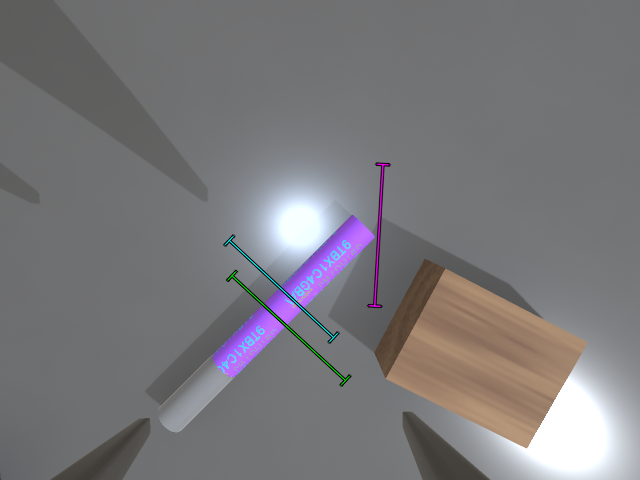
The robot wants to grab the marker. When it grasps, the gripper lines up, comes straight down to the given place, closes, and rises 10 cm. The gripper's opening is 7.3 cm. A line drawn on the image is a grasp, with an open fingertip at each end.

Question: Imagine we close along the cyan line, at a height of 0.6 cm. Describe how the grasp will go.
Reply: It's held firmly, and lifts cleanly.
